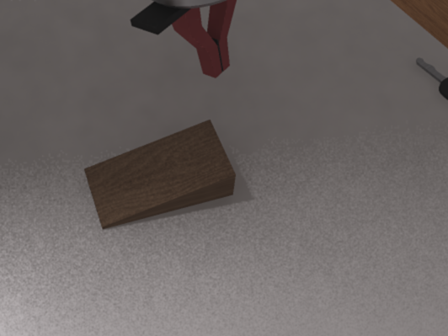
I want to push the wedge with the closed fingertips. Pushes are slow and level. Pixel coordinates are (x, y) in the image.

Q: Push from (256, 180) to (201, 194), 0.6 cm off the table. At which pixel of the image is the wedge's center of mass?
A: (174, 171)

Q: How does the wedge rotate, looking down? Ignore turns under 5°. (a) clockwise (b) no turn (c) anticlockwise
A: a
